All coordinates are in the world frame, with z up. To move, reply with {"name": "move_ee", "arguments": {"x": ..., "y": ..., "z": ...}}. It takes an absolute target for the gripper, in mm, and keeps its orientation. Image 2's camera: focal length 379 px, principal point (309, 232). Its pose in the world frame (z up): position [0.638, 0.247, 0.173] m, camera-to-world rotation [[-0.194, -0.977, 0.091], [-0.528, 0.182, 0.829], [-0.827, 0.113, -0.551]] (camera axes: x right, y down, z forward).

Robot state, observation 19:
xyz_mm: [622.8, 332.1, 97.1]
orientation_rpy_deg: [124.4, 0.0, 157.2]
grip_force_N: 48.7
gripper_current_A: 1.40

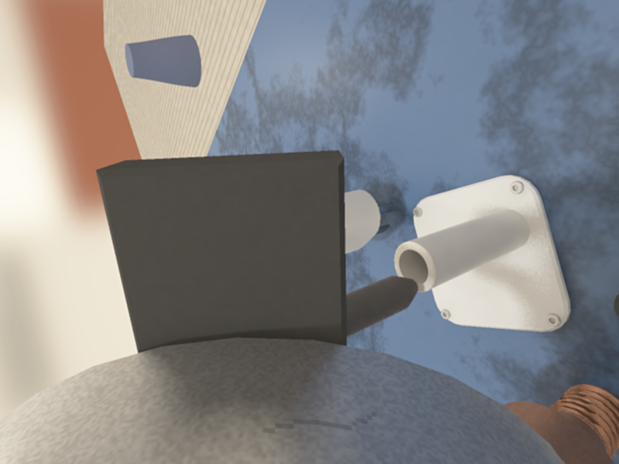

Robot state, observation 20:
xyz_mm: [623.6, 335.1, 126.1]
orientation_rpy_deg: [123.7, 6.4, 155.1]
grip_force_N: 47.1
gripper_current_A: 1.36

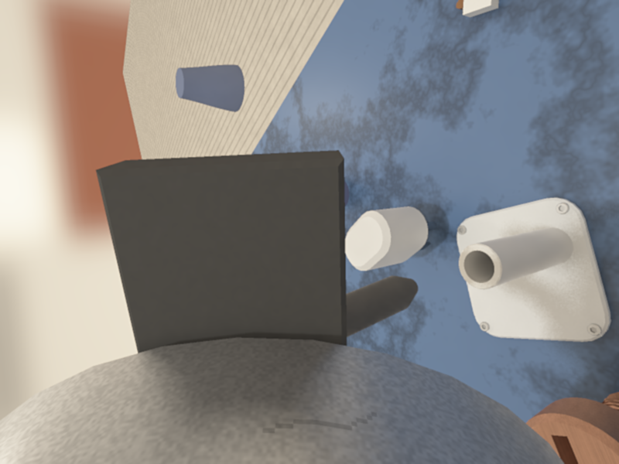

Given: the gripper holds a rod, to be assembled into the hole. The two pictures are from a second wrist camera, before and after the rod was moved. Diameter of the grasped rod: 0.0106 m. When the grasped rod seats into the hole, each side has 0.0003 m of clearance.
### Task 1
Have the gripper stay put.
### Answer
{"name": "move_ee", "arguments": {"x": 623.6, "y": 335.1, "z": 126.1}}
